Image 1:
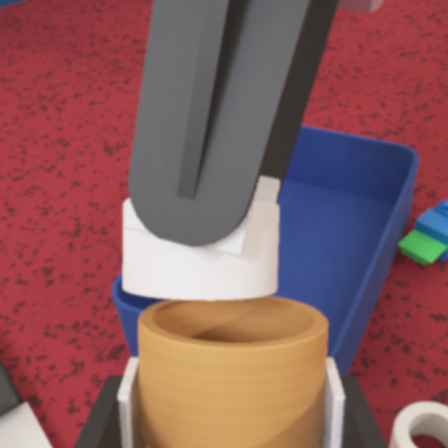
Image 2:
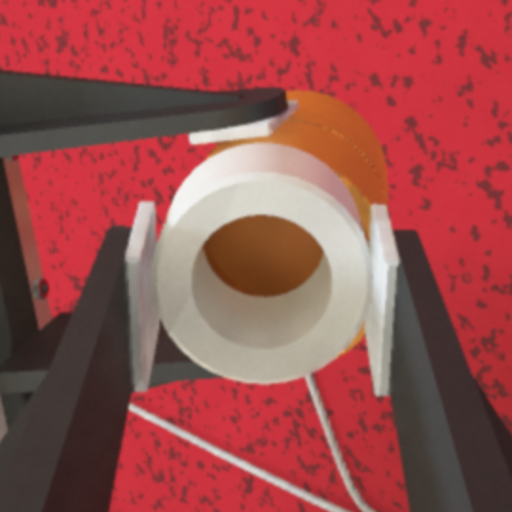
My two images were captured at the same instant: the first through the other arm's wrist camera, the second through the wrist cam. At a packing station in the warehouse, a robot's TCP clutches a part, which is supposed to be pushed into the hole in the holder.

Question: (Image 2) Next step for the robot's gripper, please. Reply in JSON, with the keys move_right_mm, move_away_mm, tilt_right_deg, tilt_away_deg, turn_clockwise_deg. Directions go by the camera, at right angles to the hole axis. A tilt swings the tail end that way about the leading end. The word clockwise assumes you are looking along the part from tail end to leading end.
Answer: {"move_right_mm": 2.9, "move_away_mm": 6.3, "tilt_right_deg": -6, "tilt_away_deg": 3, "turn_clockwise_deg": 0}
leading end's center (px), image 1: (200,287)
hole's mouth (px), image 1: (233,316)
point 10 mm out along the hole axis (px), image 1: (234,269)
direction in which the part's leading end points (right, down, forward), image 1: [-0.02, 1.00, 0.07]
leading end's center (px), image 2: (263,238)
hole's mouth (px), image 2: (273,265)
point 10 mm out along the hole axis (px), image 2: (266,289)
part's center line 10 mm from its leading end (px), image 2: (262,261)
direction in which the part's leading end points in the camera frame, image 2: [0.03, -0.15, 0.99]
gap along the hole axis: 6.0 mm
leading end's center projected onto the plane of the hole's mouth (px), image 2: (268,226)
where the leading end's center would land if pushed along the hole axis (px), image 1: (200,315)
